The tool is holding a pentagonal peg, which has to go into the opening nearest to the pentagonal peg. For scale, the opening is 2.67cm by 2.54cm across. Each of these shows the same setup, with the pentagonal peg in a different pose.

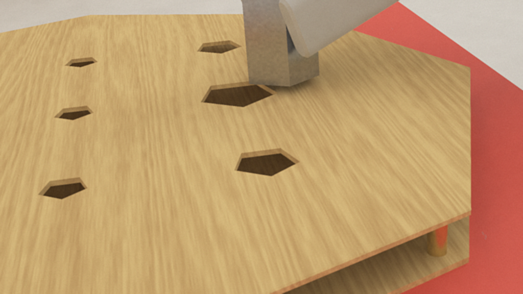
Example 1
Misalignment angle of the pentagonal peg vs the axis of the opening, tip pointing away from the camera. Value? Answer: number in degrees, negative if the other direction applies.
-3.4

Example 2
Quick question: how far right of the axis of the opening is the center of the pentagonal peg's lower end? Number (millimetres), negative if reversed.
16.0

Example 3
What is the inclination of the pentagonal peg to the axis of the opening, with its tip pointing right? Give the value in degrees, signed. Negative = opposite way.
0.5

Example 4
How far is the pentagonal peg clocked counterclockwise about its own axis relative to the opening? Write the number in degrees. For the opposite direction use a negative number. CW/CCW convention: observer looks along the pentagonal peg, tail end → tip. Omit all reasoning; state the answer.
1.1
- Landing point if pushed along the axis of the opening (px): (282, 83)

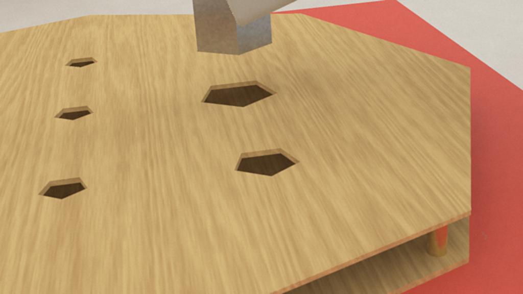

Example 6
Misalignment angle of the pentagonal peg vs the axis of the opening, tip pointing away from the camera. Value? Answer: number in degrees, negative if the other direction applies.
0.0

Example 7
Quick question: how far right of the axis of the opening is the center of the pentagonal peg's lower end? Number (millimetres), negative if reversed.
0.0

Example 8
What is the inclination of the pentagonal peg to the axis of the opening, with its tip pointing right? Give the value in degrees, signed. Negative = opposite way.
0.0

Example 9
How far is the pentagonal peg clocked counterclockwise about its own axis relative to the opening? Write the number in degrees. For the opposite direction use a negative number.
0.0
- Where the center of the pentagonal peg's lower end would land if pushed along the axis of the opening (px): (237, 93)

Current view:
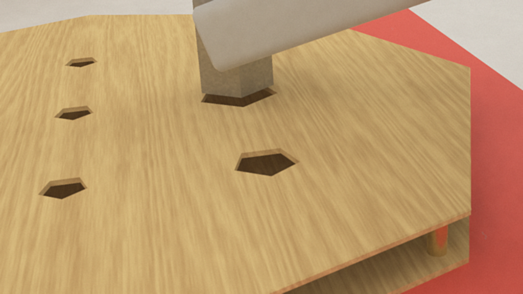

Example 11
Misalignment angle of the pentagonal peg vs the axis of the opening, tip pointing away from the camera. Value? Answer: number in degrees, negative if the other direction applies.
0.0

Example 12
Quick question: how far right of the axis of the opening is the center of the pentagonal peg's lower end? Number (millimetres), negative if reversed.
-0.2

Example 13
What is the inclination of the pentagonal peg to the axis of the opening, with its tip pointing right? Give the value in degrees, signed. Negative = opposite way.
0.0

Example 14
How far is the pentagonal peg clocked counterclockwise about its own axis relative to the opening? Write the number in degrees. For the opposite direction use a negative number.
-0.5
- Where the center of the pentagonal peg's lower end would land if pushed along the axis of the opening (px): (236, 89)
